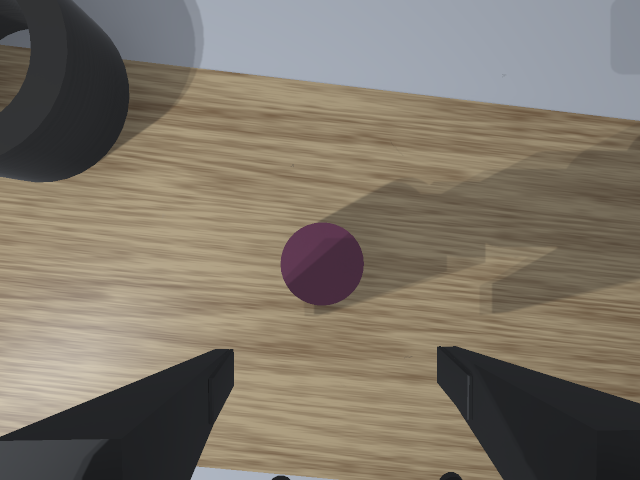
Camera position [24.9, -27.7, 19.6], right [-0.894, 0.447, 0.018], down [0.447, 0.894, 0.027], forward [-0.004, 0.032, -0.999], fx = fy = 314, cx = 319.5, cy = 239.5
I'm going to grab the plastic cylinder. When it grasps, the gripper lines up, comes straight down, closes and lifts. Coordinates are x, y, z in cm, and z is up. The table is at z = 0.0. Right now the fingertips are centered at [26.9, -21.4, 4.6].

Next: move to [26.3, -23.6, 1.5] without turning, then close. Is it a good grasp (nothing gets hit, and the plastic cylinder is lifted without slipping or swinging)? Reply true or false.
false
